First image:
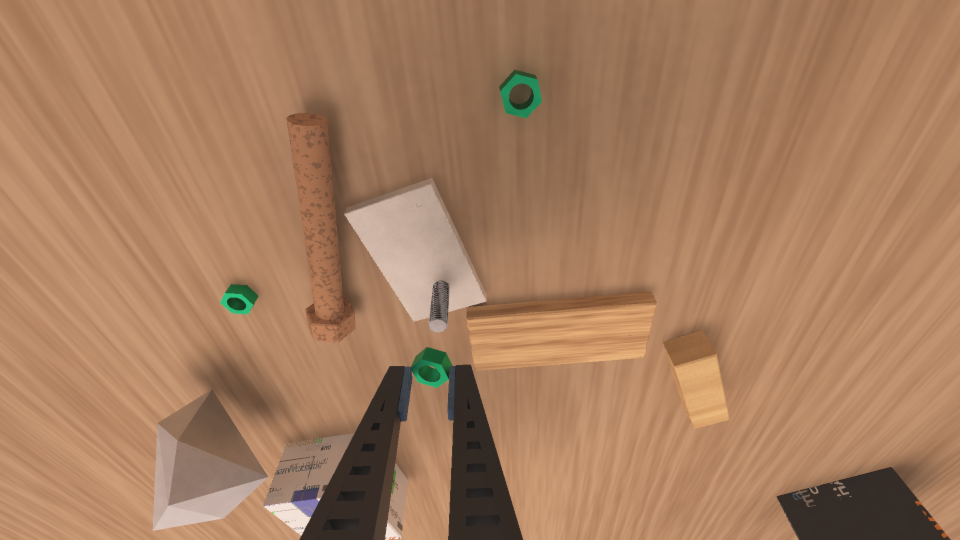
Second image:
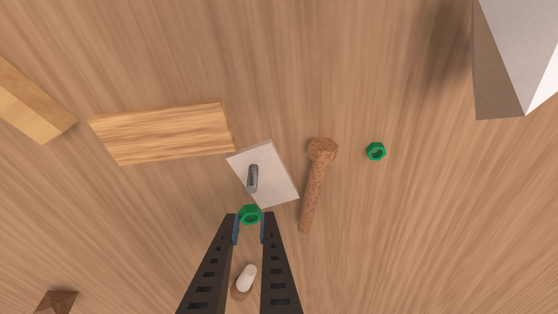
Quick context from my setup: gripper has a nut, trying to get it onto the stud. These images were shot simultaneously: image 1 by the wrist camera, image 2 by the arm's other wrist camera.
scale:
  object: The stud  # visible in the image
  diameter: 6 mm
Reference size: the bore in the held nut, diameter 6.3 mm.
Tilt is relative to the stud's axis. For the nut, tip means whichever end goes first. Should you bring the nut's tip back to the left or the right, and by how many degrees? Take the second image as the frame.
The right, 13°
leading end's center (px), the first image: [434, 360]
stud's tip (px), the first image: [437, 326]
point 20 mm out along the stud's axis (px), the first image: [433, 379]
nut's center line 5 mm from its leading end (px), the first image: [429, 373]
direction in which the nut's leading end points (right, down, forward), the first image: [0.20, -0.54, 0.82]
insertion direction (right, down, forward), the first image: [-0.02, -0.62, 0.79]
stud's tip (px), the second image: [251, 190]
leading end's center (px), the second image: [249, 210]
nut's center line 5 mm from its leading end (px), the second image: [251, 218]
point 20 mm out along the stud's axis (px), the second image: [248, 220]
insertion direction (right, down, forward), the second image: [-0.02, -0.62, 0.79]
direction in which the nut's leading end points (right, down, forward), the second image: [-0.25, -0.65, 0.72]
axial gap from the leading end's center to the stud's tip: 14 mm
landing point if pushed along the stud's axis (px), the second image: [251, 190]
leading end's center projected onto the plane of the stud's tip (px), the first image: [437, 326]
